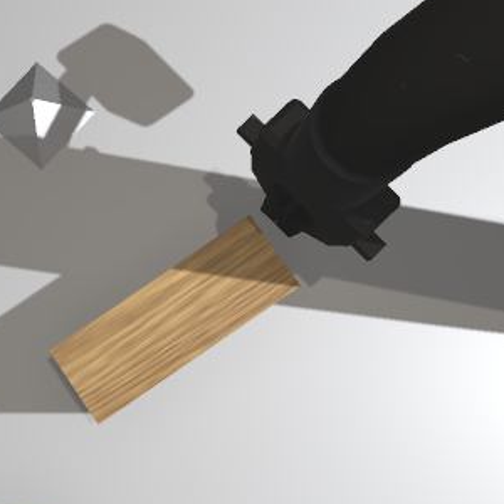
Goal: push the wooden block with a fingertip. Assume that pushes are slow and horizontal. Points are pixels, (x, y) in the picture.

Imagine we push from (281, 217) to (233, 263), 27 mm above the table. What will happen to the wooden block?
It slides along with almost no turn.
